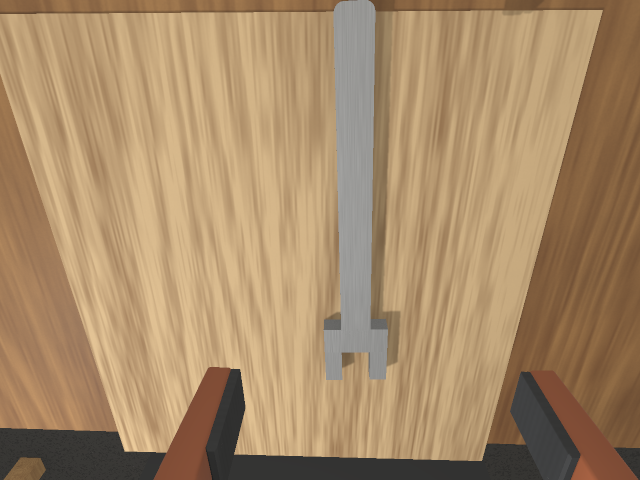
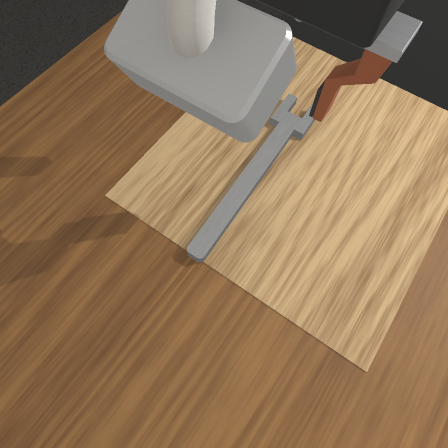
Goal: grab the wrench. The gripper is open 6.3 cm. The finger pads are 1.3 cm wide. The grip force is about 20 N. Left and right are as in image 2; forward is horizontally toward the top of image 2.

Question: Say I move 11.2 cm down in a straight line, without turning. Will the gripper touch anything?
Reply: Yes
